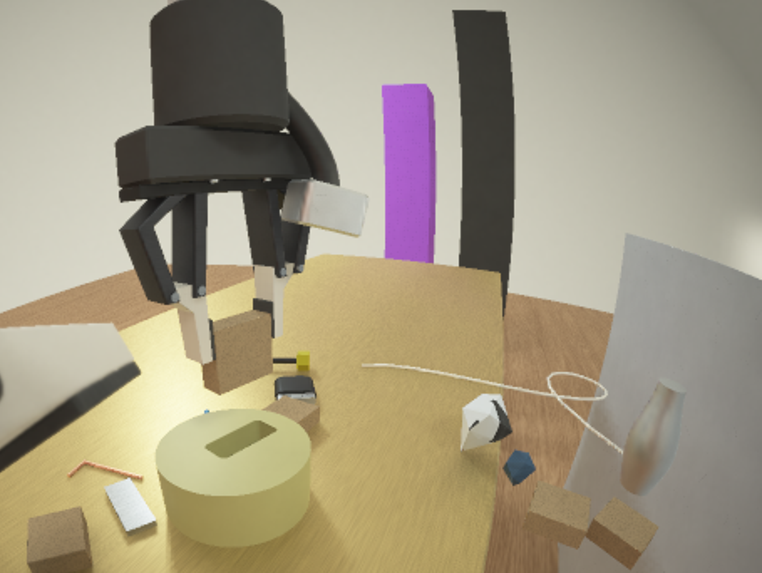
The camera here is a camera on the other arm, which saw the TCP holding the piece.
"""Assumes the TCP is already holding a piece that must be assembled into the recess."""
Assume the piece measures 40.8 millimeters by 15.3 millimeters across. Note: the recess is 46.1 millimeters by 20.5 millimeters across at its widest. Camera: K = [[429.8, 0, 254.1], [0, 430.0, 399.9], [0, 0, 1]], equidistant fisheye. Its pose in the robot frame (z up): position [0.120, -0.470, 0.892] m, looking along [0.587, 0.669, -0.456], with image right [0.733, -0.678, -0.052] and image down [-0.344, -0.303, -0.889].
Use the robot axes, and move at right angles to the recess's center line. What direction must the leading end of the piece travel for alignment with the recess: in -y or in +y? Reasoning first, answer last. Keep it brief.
Move right ≈ -1.3 mm, along [0.78, -0.63, 0.00]
Move away from the camera ≈ 2.2 mm, along [0.63, 0.78, 0.00]
y: -1.3 × -0.63 + 2.2 × 0.78 = 2.5 mm
Answer: +y

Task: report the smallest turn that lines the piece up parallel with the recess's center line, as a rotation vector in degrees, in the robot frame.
[0, 0, 0]

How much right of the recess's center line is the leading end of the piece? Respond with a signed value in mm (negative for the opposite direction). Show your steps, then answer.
Lower end at [239, 379], recess at [241, 438]
Gap along the axis ≈ 40.9 mm
Pushed straight in, it lands at [243, 439]
Its miss has a component of 2.1 px right
Scale that way ≈ 1.61 px/mm
Offset = 2.1 / 1.61 = 1.3 mm
Answer: 1.3

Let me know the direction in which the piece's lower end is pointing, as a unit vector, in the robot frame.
[0.00, 0.00, -1.00]

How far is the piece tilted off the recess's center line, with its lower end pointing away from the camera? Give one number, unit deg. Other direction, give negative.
0

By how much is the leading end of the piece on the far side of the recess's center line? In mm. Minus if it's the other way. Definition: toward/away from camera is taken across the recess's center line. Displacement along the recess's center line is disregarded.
-2.2
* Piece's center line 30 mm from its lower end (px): [235, 330]
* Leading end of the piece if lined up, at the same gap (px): [237, 378]
